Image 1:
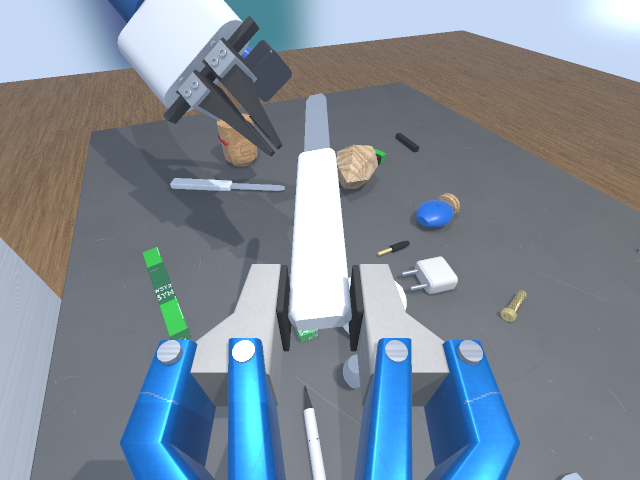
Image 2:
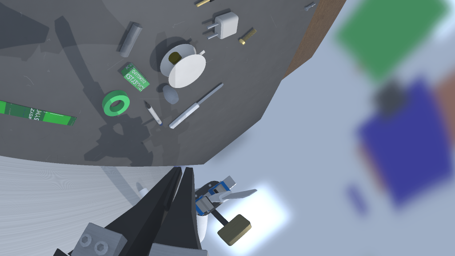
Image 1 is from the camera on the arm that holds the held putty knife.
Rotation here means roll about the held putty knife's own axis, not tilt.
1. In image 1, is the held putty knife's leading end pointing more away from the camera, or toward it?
away
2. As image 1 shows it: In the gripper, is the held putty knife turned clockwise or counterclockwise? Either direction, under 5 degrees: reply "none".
counterclockwise
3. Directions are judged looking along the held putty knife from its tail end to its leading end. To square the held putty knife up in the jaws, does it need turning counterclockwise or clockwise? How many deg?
11 degrees clockwise
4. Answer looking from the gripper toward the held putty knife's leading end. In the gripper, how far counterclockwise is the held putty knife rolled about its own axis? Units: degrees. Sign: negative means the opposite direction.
11
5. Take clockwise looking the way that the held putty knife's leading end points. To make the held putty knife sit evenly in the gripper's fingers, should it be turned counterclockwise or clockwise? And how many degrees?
11 degrees clockwise
